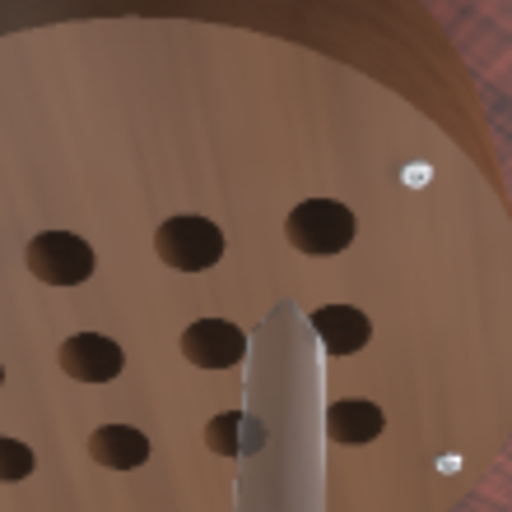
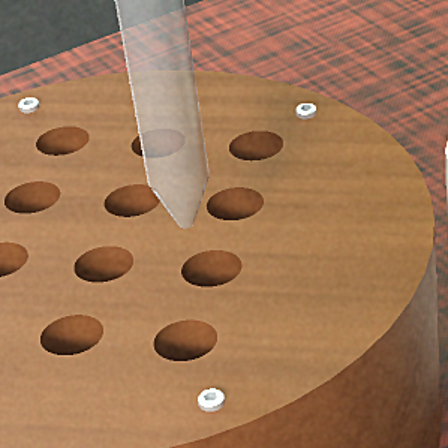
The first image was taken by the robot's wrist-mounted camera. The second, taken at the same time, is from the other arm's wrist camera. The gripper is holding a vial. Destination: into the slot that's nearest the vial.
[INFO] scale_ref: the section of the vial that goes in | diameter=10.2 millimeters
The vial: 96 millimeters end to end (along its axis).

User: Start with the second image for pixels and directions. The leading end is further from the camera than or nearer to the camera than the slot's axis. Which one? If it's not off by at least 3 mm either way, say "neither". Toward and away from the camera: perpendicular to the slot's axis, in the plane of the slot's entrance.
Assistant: further
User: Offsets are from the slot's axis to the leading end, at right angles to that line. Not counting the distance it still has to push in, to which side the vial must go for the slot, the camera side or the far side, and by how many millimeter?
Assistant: To the camera side, 4.0 mm.
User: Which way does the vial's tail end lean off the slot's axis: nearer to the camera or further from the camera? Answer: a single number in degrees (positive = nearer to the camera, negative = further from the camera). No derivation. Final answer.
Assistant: -1
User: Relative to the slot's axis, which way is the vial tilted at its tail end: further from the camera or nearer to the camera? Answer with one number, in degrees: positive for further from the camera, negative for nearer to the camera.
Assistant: 1
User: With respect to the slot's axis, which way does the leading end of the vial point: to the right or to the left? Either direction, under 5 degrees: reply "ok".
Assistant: ok
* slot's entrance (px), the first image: (320, 227)
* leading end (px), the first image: (286, 305)
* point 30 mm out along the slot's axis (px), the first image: (324, 352)
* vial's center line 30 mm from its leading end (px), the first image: (280, 460)
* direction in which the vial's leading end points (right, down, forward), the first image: [0.01, -0.52, 0.85]
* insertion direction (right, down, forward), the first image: [0.00, -0.52, 0.85]
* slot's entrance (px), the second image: (185, 340)
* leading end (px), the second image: (186, 223)
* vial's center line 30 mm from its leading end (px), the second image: (159, 62)
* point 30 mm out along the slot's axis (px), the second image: (159, 197)
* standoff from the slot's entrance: 21.4 mm
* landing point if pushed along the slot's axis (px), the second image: (203, 323)
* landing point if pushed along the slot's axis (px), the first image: (287, 220)
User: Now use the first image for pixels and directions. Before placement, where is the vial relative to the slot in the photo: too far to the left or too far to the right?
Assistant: It's too far to the left.
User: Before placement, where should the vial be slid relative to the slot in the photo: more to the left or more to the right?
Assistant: It should be slid more to the right.
